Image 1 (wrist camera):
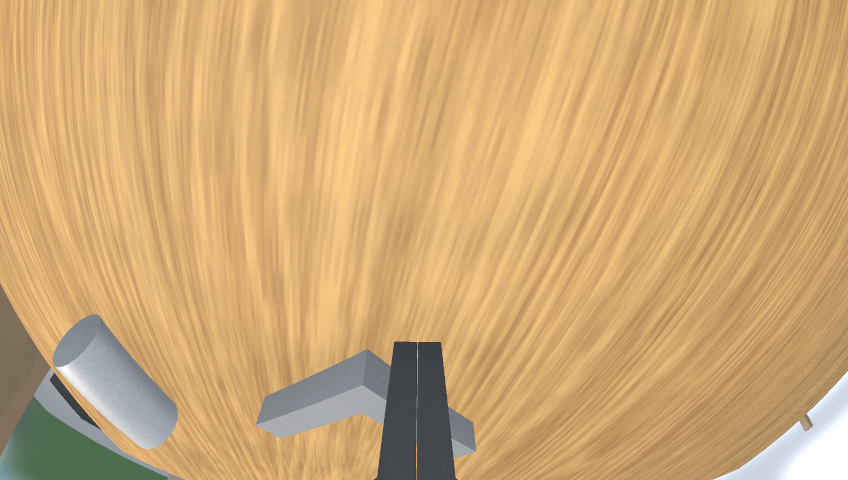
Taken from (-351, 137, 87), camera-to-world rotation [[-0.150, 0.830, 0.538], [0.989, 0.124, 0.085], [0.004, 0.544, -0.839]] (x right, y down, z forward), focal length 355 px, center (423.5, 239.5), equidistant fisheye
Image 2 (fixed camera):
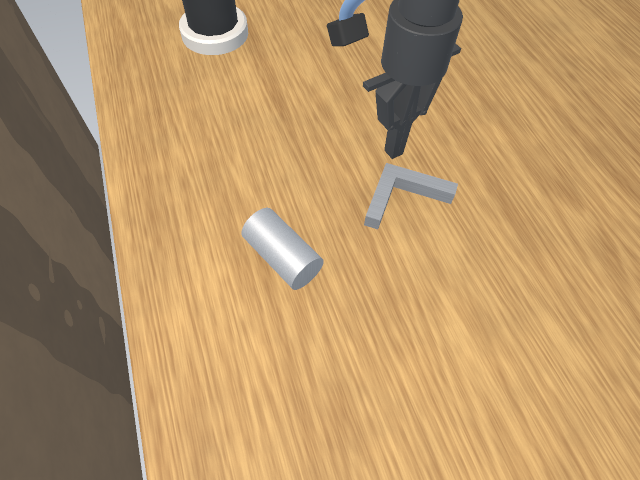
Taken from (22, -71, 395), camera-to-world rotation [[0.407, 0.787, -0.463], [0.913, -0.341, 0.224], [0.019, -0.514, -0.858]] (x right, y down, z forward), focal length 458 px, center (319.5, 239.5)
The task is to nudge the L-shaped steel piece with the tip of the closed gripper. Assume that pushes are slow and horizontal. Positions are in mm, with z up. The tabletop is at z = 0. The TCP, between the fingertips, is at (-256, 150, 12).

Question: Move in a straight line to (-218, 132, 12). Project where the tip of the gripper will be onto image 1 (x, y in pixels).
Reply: (362, 405)

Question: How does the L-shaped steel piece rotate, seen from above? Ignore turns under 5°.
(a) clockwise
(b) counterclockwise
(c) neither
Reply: b

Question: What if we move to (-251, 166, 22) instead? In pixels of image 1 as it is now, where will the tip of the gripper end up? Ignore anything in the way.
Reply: (462, 390)
